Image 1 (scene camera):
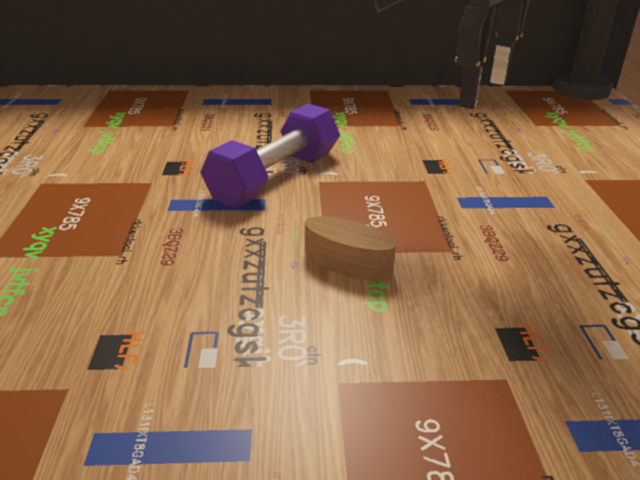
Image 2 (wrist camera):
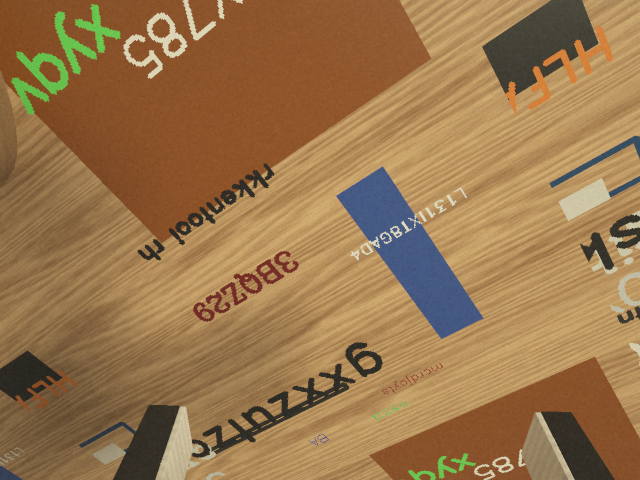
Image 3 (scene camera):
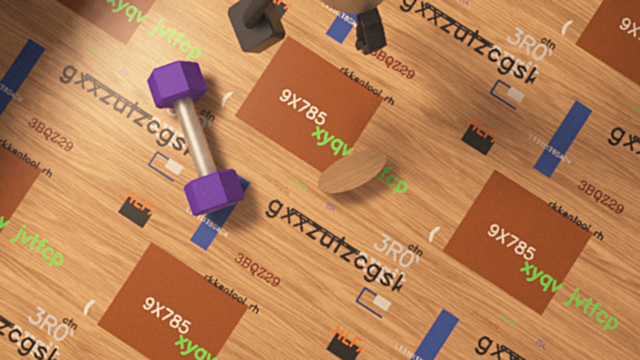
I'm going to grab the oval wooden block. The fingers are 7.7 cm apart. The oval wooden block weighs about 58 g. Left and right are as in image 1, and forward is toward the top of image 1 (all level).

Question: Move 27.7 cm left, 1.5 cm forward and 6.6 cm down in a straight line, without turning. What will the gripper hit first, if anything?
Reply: Nothing
